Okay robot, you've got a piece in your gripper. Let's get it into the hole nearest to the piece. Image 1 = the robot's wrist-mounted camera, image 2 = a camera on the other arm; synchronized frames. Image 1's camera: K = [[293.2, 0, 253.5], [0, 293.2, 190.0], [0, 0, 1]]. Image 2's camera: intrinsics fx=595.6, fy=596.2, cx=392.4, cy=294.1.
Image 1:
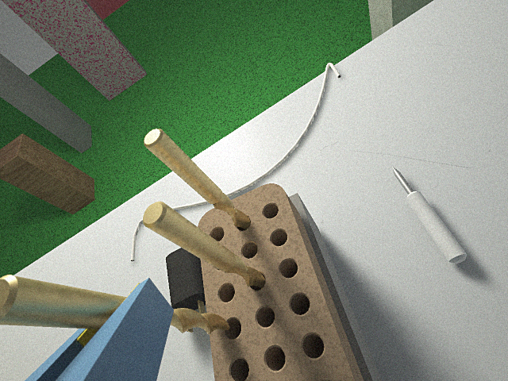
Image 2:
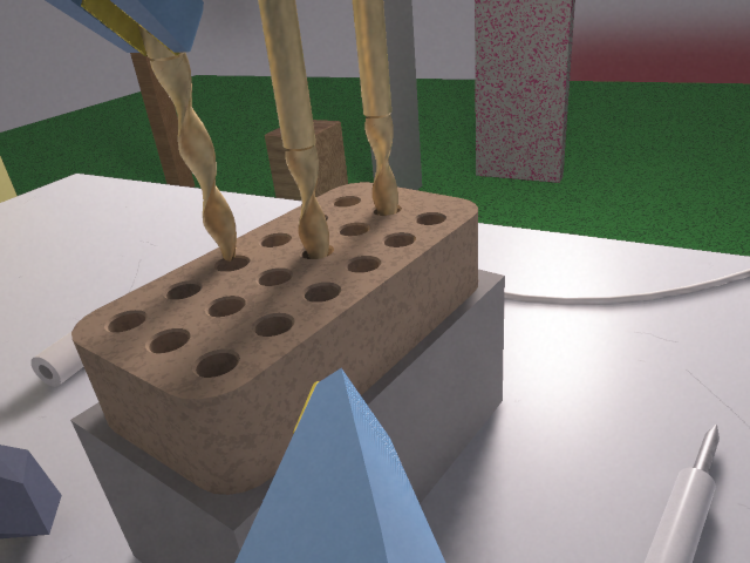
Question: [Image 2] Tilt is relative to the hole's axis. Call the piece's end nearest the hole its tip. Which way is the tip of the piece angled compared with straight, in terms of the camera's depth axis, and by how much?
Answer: Away from the camera, 7°
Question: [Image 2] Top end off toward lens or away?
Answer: toward
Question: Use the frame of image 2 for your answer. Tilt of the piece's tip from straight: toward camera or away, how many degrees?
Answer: Away, 7°
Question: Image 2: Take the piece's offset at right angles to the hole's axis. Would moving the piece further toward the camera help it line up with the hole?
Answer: Yes
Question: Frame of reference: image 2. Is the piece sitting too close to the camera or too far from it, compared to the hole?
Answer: Too far
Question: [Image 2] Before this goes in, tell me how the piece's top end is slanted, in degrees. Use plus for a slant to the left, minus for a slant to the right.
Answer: +3°
